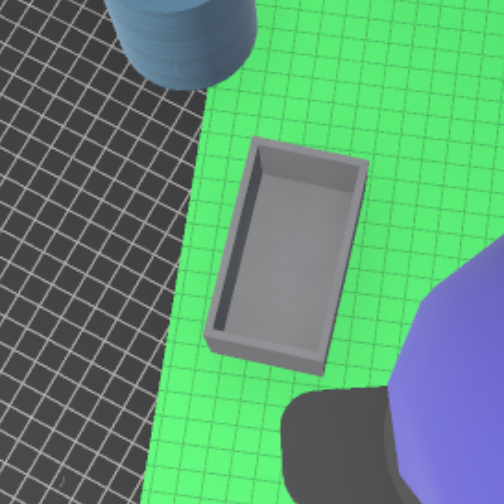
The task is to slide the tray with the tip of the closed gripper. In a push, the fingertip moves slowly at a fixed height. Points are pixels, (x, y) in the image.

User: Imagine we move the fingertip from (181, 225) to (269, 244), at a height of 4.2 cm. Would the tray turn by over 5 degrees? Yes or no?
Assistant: No
